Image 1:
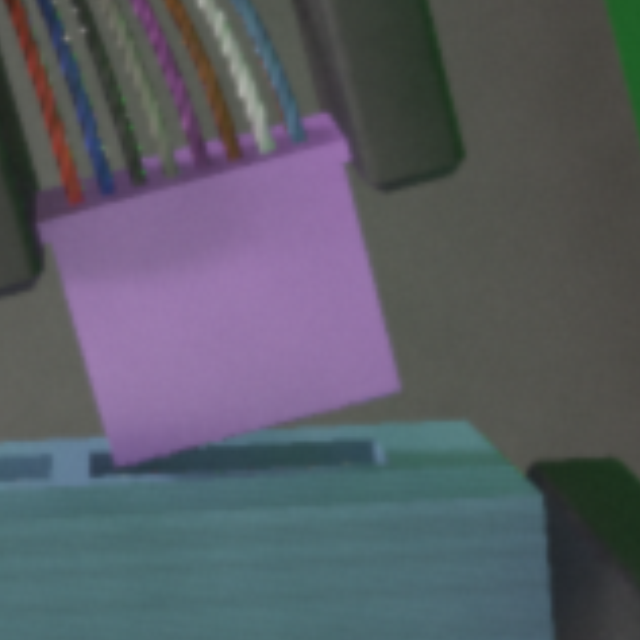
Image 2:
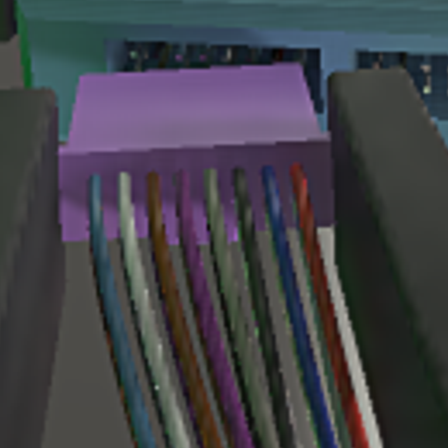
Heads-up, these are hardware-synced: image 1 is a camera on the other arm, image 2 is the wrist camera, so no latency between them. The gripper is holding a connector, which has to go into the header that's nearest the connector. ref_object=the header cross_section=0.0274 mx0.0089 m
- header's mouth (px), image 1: (235, 457)
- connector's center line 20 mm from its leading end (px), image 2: (195, 171)
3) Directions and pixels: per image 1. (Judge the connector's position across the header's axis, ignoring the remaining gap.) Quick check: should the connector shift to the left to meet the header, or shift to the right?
It should shift to the left.
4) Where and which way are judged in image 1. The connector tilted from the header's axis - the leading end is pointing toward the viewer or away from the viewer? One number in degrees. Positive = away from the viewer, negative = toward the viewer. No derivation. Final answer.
14.7
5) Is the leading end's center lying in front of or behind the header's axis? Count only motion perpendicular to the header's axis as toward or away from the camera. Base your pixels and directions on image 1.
behind
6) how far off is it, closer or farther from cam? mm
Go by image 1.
farther, 1.5 mm
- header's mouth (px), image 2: (212, 76)
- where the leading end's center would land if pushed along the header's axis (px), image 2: (197, 84)
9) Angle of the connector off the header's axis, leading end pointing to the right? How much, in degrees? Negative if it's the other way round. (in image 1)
11.3
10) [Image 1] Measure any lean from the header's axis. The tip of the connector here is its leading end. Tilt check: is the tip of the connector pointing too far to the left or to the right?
right
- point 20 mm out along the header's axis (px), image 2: (181, 179)
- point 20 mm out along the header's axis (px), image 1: (223, 240)
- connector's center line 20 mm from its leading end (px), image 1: (199, 213)
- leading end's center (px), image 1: (252, 410)
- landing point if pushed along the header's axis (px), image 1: (255, 452)
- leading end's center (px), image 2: (191, 103)
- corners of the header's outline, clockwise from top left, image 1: (88, 452), (373, 438), (391, 462), (88, 477)
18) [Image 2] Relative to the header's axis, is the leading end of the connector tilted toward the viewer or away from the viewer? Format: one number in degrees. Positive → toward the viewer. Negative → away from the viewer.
-16.9
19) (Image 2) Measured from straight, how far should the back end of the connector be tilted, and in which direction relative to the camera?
16.9°, away from the camera
